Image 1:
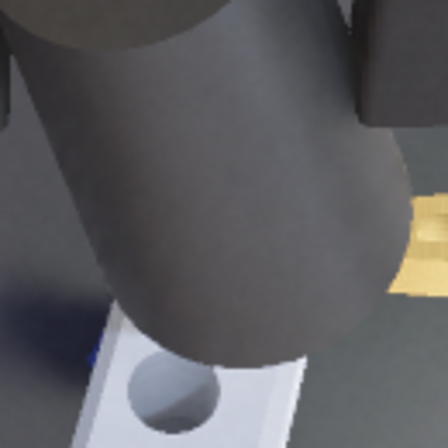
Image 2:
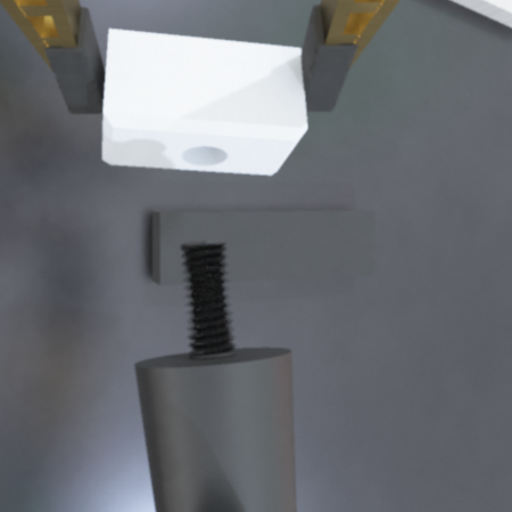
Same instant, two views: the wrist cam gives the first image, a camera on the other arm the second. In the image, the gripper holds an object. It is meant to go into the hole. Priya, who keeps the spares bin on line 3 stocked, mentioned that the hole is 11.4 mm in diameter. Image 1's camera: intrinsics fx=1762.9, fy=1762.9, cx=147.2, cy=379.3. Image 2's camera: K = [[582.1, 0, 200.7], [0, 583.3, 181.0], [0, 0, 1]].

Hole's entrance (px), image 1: (173, 390)
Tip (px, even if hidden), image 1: (286, 303)
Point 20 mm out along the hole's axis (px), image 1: (171, 321)
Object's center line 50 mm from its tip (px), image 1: (196, 82)
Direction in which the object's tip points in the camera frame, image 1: [0.22, 0.32, 0.92]
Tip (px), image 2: (203, 242)
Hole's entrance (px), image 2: (204, 156)
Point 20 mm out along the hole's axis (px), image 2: (205, 235)
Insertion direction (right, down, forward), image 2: [0.00, -0.92, 0.38]
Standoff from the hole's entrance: 25 mm
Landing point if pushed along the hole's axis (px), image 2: (202, 132)
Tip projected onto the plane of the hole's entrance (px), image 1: (277, 394)

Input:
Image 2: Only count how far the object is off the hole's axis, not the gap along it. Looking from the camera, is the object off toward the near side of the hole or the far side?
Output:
Near side

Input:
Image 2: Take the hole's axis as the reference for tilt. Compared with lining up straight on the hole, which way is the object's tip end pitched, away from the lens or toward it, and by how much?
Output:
Toward the lens, 11°
